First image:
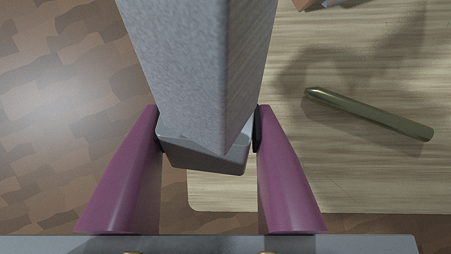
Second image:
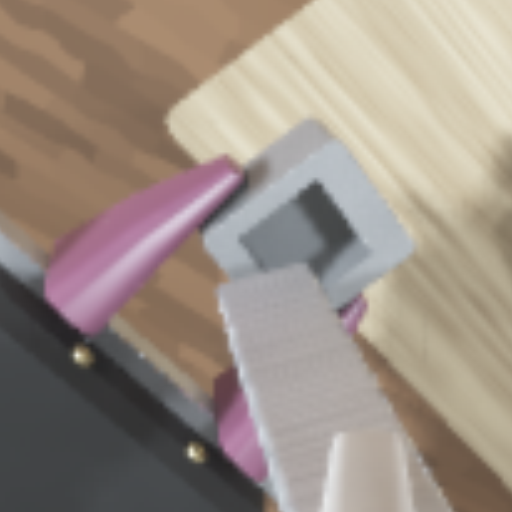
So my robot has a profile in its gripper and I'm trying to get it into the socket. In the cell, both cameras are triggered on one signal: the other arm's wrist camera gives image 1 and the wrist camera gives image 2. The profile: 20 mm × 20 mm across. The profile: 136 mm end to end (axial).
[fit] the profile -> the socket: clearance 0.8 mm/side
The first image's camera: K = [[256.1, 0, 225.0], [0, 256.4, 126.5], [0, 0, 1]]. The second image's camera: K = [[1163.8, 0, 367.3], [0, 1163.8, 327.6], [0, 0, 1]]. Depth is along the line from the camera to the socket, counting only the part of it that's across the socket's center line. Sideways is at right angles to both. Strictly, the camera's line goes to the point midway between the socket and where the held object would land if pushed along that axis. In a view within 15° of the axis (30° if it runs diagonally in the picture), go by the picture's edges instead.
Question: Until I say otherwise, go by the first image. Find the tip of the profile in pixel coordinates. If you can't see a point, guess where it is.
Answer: x=211, y=113
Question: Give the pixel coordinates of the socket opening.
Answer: x=208, y=97
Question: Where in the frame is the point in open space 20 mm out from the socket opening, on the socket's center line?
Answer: x=205, y=56
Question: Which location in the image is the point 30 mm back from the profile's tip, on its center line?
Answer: x=205, y=26
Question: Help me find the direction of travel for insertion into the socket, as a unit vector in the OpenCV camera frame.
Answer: [-0.01, 0.50, 0.87]
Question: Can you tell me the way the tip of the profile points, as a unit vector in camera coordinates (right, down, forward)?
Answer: [-0.01, 0.49, 0.87]
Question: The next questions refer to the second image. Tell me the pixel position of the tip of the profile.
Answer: x=273, y=316
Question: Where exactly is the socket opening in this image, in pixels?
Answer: x=305, y=246
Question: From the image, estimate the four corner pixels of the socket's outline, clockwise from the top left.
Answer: x=236, y=238, x=317, y=177, x=373, y=253, x=294, y=312
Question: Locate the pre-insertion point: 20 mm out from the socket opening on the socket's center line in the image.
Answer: x=324, y=273
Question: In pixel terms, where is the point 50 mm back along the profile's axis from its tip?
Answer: x=316, y=416
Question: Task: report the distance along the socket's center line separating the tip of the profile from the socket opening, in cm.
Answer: 1.22 cm
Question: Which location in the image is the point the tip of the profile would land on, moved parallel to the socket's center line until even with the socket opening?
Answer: x=264, y=298
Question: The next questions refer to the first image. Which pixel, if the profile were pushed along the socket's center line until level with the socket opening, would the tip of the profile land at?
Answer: x=212, y=133
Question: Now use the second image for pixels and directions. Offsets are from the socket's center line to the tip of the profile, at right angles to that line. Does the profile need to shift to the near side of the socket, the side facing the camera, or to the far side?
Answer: near
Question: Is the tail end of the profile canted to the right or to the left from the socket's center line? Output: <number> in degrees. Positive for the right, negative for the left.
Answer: -1
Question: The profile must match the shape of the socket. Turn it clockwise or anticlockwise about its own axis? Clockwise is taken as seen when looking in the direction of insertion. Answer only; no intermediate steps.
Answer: anticlockwise
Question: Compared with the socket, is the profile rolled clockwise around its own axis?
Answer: yes
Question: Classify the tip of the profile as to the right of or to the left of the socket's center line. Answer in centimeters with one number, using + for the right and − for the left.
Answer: -1.35
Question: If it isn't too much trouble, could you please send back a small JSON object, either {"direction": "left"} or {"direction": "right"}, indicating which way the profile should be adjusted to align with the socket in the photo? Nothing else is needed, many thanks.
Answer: {"direction": "right"}
